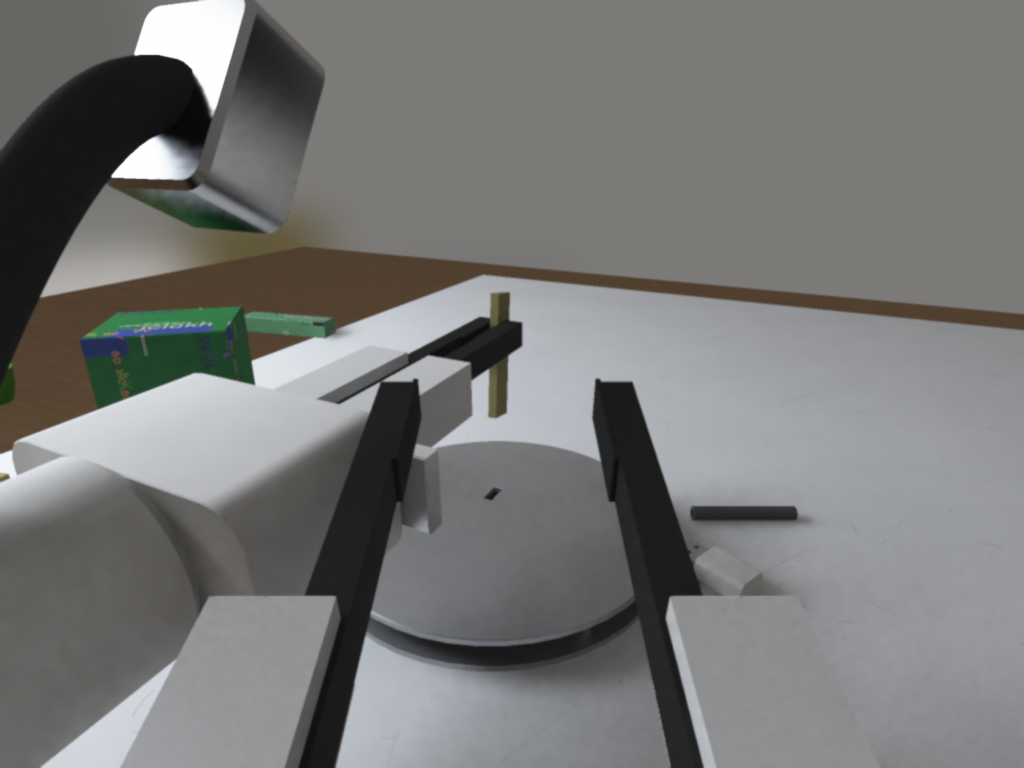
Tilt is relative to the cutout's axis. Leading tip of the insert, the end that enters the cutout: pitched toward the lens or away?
Toward the lens
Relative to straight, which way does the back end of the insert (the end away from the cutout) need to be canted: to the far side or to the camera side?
Camera side
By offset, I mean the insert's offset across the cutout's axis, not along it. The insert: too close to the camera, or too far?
Too far
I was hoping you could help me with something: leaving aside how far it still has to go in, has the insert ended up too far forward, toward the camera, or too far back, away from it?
back
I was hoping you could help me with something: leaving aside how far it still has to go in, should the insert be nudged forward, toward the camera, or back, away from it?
forward
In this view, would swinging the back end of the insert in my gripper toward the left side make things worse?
No
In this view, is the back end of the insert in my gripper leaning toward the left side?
No
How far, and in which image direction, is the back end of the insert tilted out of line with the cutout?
2° to the right
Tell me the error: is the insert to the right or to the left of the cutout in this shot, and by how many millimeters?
To the right, 2.4 millimeters
